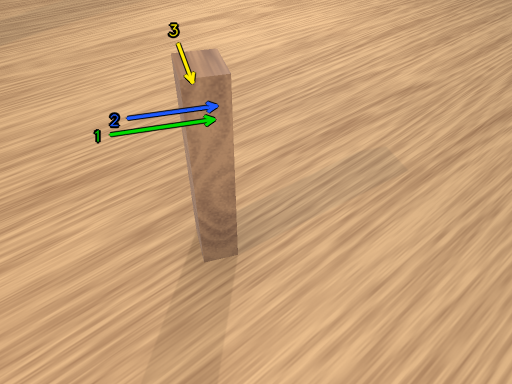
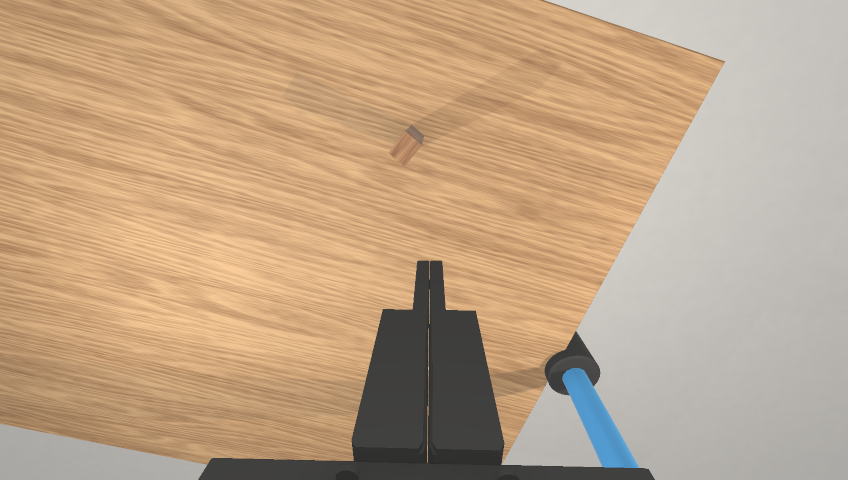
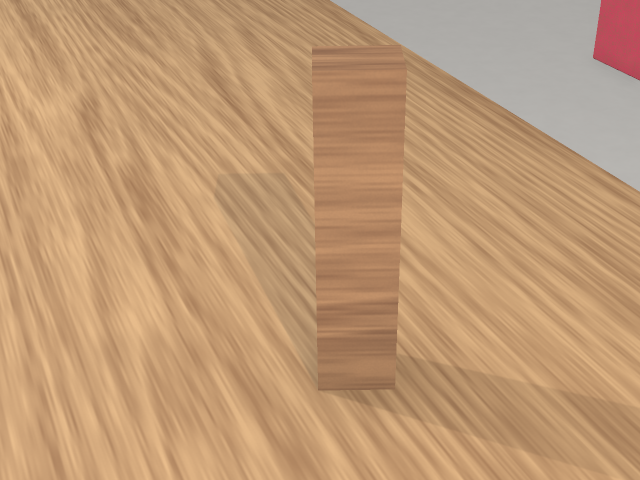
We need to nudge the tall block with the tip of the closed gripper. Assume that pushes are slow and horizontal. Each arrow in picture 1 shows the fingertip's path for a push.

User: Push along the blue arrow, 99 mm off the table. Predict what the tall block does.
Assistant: It starts to tip over.
